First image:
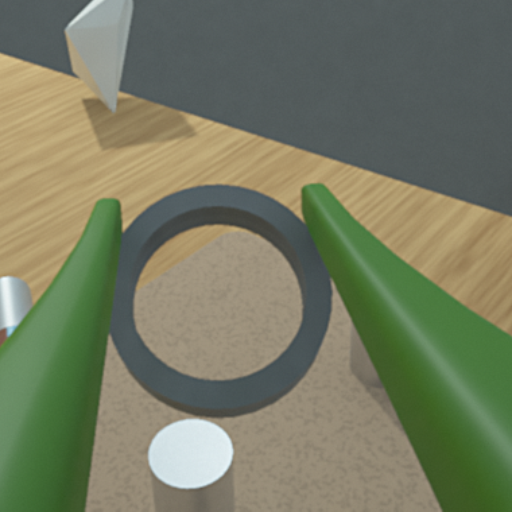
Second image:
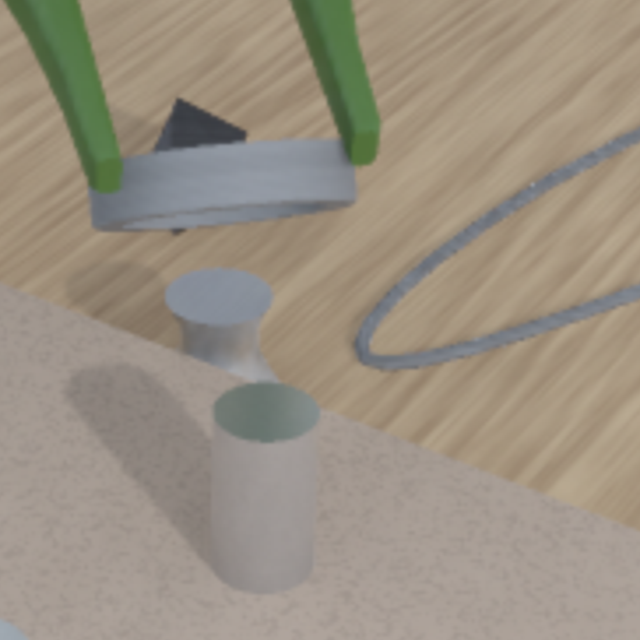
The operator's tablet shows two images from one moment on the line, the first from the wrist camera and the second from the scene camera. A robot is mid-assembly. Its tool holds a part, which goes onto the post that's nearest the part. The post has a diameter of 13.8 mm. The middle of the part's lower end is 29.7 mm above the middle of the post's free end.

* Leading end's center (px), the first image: [217, 303]
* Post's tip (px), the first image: [190, 452]
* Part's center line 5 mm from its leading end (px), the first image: [217, 293]
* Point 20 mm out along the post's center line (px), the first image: [182, 358]
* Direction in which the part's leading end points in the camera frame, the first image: [0.03, 0.52, 0.86]
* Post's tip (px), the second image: [265, 411]
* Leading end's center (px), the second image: [224, 216]
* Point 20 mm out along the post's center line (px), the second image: [269, 279]
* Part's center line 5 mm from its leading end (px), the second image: [220, 176]
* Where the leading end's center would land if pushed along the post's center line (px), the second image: [221, 417]
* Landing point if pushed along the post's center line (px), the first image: [225, 448]
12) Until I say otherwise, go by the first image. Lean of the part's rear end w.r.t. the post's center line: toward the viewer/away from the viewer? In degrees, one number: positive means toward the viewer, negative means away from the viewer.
34
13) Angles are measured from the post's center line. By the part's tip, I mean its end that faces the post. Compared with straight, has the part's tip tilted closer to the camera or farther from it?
Farther from the camera.
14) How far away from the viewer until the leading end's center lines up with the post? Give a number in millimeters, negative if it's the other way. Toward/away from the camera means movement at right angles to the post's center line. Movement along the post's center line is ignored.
-0.2
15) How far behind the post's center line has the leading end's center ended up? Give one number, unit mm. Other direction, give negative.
0.2
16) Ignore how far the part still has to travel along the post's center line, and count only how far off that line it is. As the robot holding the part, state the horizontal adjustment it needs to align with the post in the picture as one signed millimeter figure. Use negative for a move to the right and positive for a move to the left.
+5.9 mm
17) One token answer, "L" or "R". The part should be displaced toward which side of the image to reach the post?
L
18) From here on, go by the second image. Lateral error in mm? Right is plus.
-5.7 mm
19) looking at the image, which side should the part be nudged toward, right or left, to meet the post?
right
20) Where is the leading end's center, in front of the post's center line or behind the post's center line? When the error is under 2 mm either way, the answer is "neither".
neither
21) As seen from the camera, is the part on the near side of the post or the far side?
near
